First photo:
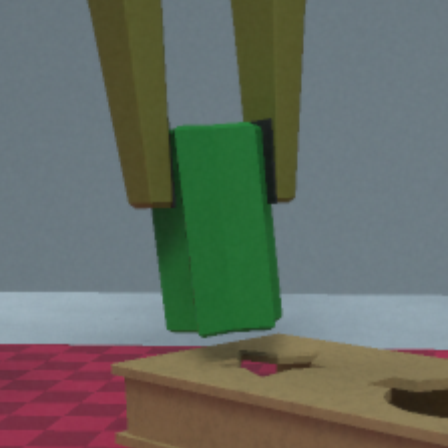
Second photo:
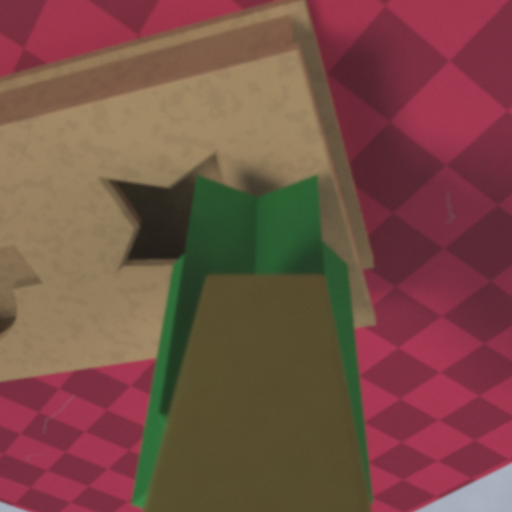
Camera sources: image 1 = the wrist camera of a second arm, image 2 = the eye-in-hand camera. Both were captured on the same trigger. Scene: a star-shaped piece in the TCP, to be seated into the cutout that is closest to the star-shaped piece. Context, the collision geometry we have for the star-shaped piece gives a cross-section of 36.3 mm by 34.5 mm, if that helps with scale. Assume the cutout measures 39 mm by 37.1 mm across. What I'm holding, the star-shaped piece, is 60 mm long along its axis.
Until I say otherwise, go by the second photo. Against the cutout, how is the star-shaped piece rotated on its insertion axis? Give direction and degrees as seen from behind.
Clockwise 16°
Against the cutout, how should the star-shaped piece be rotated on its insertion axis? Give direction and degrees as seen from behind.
Anticlockwise 16°
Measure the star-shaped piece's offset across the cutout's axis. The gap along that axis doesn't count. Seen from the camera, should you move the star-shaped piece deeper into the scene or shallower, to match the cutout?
Deeper
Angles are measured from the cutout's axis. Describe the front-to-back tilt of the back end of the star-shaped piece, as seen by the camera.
Leaning toward the camera
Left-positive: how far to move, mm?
14.4 mm
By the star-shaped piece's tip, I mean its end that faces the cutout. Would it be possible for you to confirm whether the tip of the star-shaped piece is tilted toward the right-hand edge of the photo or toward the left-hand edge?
It is tilted toward the left-hand edge.
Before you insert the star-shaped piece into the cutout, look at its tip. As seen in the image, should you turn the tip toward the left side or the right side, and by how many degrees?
The right side, 3 degrees
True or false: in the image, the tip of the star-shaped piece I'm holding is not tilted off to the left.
False
